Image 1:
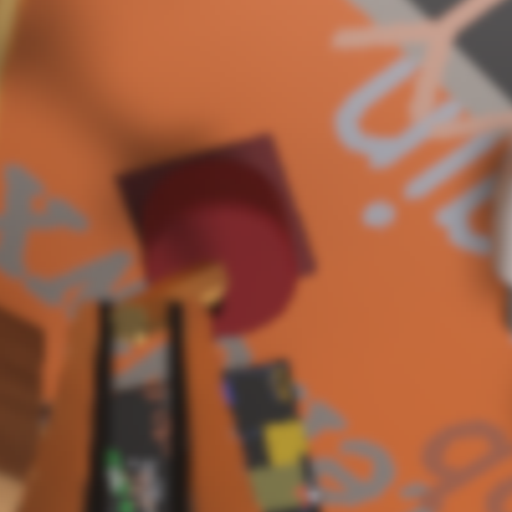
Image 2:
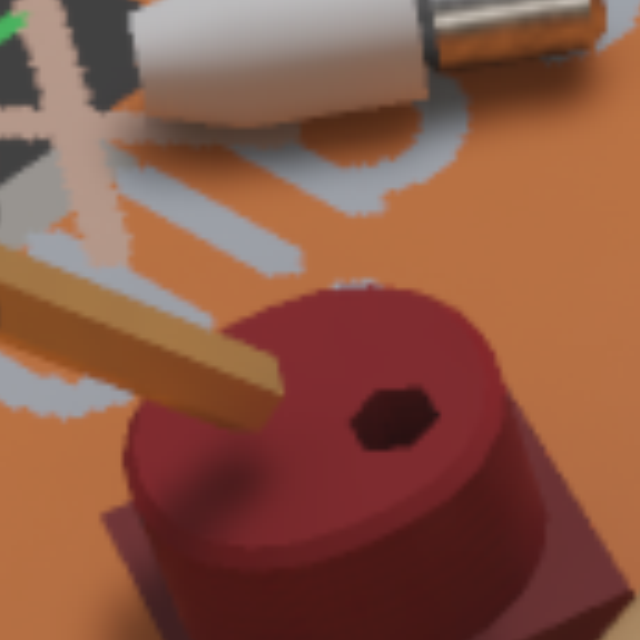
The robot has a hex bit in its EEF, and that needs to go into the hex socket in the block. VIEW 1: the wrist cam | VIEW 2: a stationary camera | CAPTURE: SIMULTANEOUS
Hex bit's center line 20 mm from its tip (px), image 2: [49, 313]

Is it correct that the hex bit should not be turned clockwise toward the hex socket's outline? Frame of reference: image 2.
Yes

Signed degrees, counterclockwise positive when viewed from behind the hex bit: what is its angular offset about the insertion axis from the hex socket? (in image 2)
-17.7
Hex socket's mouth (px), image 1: [206, 305]
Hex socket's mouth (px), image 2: [393, 418]
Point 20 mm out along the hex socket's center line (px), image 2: [316, 196]

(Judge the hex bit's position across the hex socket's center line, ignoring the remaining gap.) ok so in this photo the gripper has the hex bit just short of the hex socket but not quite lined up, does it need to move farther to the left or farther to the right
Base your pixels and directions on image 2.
farther to the right
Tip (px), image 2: [253, 394]
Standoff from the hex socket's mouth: 0.4 cm
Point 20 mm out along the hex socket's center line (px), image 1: [212, 395]
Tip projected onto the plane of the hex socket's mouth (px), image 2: [270, 440]

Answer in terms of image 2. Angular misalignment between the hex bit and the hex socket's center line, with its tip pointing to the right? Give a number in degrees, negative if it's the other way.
29.0

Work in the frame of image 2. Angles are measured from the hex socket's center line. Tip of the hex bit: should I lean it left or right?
Left.

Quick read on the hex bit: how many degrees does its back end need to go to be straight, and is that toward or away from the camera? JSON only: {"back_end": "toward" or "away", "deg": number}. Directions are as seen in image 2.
{"back_end": "away", "deg": 17.0}

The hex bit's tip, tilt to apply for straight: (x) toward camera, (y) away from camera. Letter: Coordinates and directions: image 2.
x
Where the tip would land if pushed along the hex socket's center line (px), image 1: [210, 261]
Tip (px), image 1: [211, 278]
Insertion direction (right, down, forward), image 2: [0.18, 0.68, 0.71]
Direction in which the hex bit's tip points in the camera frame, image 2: [0.53, 0.23, 0.82]
